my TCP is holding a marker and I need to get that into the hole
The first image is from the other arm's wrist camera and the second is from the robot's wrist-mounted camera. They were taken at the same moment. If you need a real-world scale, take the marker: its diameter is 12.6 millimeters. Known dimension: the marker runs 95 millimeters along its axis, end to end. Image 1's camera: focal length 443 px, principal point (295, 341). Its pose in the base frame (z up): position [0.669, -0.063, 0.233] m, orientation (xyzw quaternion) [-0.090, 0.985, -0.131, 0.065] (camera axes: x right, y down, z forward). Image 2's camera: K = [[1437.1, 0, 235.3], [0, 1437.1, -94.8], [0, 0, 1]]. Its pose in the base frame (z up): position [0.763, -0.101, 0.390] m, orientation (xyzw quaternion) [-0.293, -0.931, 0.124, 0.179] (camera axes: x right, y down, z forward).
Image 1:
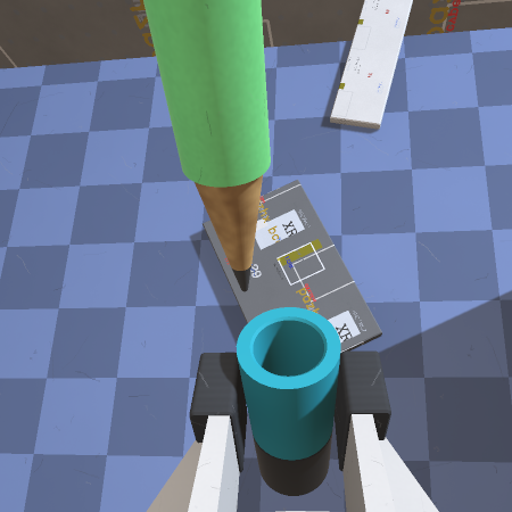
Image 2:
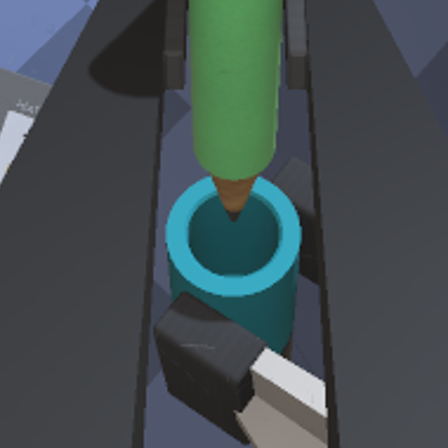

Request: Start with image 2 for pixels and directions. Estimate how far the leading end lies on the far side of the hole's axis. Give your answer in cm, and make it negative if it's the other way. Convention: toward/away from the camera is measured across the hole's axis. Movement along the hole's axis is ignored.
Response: -0.93

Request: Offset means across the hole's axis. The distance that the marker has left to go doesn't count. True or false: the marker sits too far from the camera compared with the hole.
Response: False

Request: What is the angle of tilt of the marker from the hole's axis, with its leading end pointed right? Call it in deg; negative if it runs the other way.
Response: 0
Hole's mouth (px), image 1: (288, 345)
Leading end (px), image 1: (244, 289)
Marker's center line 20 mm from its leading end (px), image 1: (231, 193)
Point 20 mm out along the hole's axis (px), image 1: (285, 283)
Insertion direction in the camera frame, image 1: [0.02, 0.63, 0.78]
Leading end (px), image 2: (233, 218)
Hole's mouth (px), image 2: (233, 232)
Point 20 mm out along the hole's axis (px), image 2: (233, 179)
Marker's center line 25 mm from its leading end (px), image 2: (234, 143)
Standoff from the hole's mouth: 2.40 cm
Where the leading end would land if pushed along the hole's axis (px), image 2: (233, 280)
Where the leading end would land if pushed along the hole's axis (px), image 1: (255, 365)
